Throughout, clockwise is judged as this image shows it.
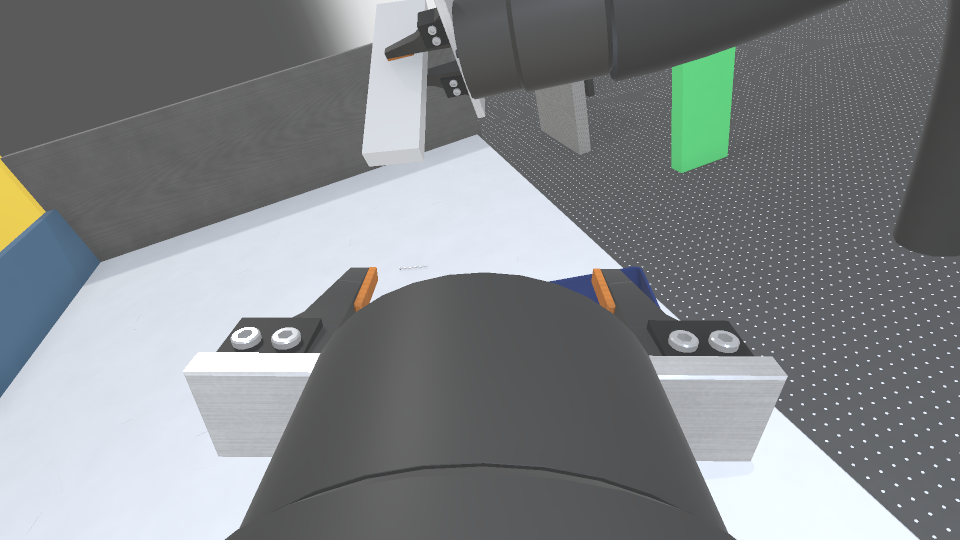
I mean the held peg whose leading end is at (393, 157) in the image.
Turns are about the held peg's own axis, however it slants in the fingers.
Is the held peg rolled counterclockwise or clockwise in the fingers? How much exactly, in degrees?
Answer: 7 deg clockwise
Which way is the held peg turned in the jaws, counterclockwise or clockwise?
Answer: Clockwise
